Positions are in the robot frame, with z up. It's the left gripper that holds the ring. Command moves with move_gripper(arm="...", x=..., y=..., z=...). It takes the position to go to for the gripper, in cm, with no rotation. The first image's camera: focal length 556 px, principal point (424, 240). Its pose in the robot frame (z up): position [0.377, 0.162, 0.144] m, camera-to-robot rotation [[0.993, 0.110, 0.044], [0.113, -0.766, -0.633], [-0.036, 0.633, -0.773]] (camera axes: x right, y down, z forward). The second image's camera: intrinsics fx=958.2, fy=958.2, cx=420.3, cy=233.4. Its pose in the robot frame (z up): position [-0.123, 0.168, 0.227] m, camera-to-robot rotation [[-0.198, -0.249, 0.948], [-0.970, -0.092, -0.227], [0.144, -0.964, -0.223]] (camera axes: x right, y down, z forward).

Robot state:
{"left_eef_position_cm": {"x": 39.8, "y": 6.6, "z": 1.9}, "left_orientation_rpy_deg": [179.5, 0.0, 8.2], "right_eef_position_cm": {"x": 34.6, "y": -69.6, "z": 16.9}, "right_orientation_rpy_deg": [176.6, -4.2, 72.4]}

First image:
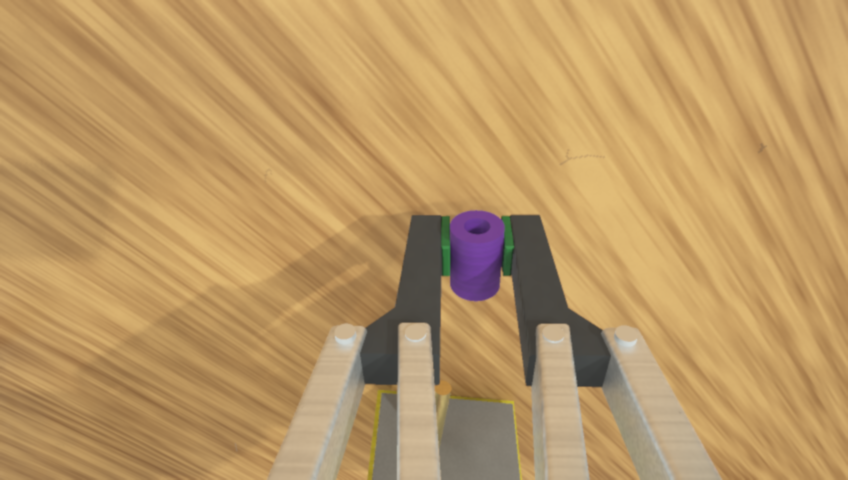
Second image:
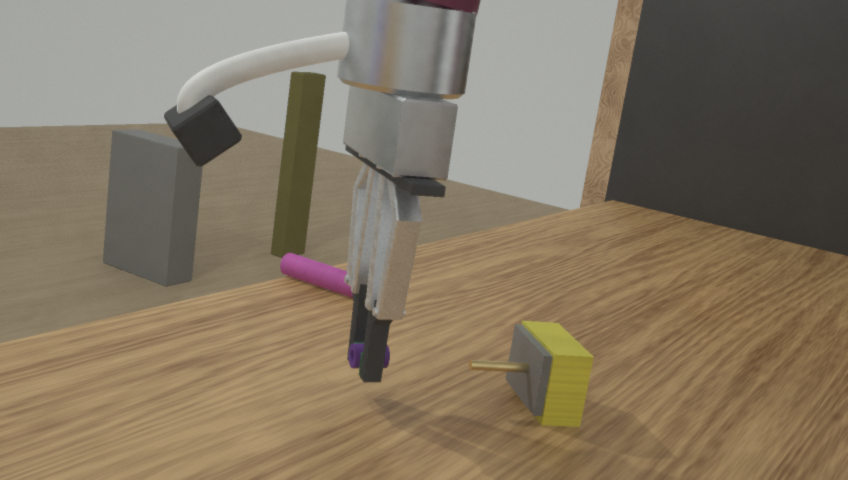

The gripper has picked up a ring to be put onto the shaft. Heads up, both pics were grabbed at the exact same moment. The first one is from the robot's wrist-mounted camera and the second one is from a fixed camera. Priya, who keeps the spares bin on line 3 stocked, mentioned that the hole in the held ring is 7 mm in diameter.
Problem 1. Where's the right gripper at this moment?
{"x": 34.6, "y": -69.6, "z": 16.9}
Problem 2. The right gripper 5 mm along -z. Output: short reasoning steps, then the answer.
Now at {"x": 34.6, "y": -69.6, "z": 16.9}
Move by {"x": 0.0, "y": 0.0, "z": -0.5}
x: 34.6 + 0.0 = 34.6
y: -69.6 + 0.0 = -69.6
z: 16.9 - 0.5 = 16.4
So: move_gripper(arm="right", x=34.6, y=-69.6, z=16.4)
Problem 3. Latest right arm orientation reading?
[176.6, -4.2, 72.4]
